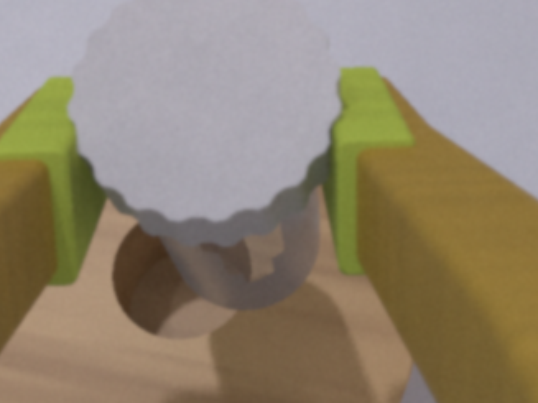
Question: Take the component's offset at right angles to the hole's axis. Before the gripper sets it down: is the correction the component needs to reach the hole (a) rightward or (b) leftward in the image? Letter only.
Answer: b

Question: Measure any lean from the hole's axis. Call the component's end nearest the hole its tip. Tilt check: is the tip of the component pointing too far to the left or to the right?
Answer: right

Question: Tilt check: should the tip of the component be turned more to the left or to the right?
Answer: left

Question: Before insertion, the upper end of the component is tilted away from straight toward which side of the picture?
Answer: Left

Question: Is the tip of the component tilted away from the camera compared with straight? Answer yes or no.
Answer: yes

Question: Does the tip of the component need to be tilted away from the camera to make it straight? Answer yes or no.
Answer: no

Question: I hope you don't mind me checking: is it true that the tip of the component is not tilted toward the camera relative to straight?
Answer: Yes

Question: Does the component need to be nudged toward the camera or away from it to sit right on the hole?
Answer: Away from it
